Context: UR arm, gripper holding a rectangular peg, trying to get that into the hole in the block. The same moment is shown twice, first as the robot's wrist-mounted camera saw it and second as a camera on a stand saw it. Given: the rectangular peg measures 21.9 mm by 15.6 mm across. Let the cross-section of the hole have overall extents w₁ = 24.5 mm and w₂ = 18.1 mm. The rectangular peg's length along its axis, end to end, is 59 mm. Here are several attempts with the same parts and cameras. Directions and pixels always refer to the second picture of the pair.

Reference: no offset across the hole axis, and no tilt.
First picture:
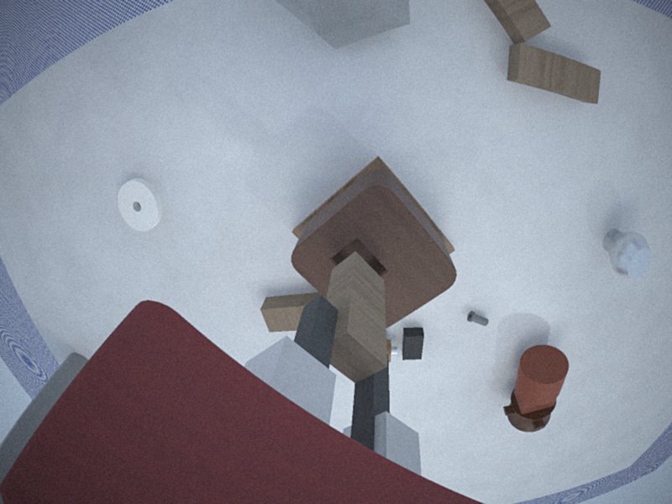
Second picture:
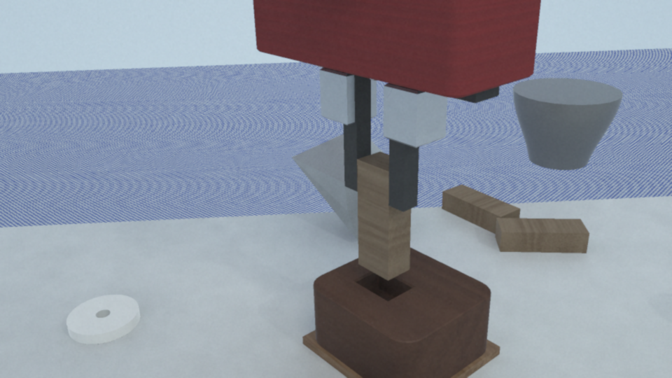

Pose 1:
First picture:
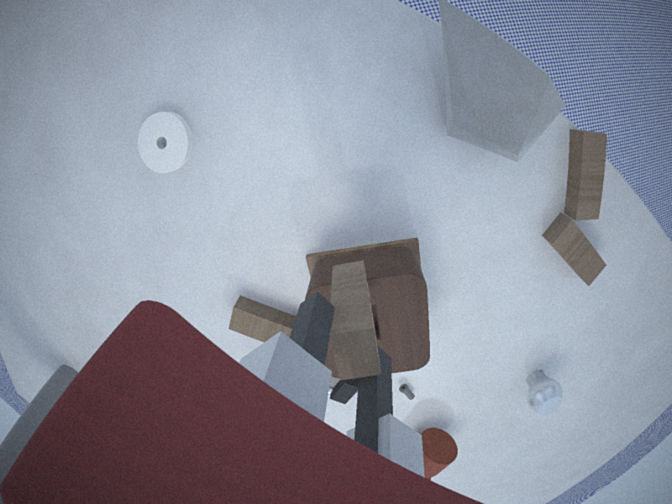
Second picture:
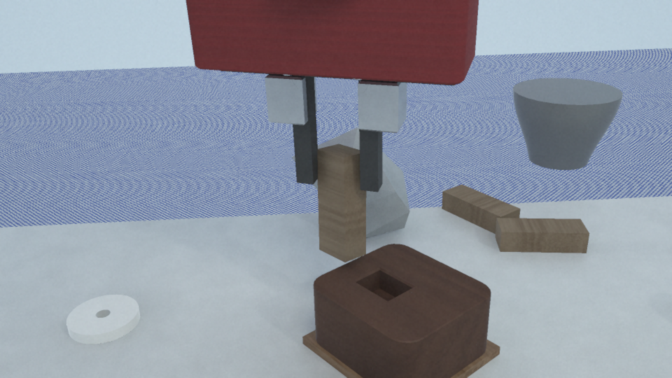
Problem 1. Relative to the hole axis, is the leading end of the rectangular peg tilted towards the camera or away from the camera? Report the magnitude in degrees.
Towards, 4 degrees
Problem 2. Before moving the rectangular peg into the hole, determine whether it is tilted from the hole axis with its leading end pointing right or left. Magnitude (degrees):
0 degrees
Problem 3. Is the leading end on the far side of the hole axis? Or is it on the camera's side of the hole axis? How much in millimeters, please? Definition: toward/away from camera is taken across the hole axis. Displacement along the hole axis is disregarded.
Far side, 23.4 mm
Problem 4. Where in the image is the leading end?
x=342, y=252
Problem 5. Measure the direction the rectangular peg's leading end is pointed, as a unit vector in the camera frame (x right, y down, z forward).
[0.02, 0.94, 0.33]

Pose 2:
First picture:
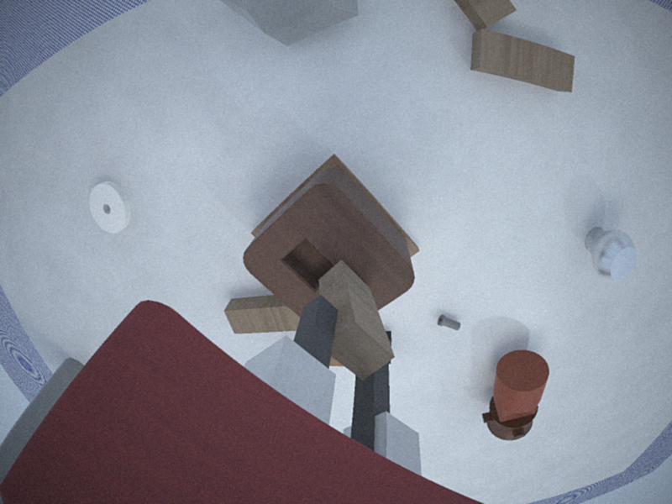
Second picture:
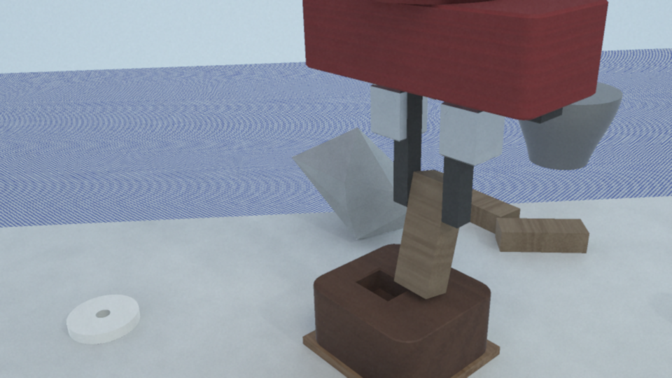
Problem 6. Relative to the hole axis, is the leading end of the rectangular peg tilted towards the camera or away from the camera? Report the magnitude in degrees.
Towards, 8 degrees
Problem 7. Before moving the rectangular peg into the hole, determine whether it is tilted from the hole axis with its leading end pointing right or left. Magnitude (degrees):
Left, 9 degrees
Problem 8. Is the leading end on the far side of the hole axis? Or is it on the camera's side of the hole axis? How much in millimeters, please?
Camera's side, 6.7 mm
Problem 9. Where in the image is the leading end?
x=419, y=286
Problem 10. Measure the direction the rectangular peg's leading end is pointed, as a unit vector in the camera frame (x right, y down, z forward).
[-0.14, 0.95, 0.28]

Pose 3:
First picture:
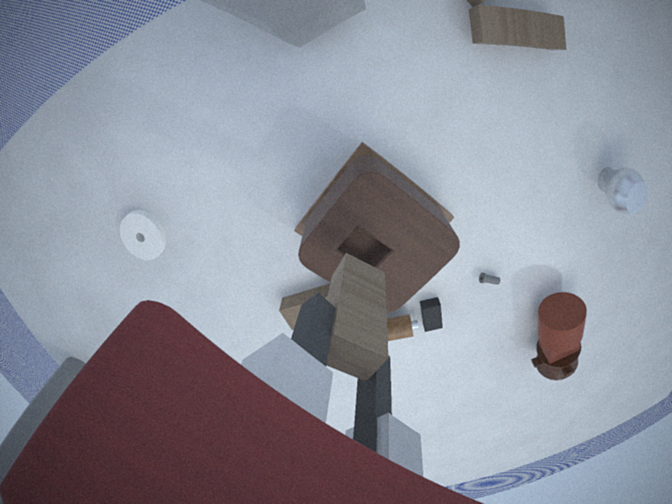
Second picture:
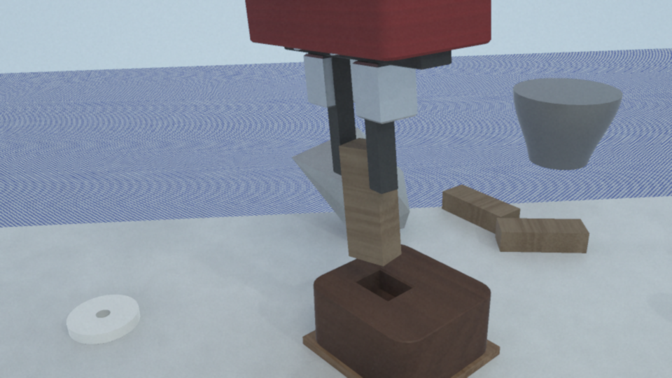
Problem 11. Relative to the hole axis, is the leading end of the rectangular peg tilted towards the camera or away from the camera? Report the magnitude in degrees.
Towards, 4 degrees
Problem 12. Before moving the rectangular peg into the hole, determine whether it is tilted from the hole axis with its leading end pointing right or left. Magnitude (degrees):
Right, 4 degrees
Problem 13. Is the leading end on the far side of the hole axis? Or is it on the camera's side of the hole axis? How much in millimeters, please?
Camera's side, 2.6 mm
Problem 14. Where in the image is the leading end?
x=374, y=255
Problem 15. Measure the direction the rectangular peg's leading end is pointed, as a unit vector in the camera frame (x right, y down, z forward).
[0.09, 0.94, 0.34]
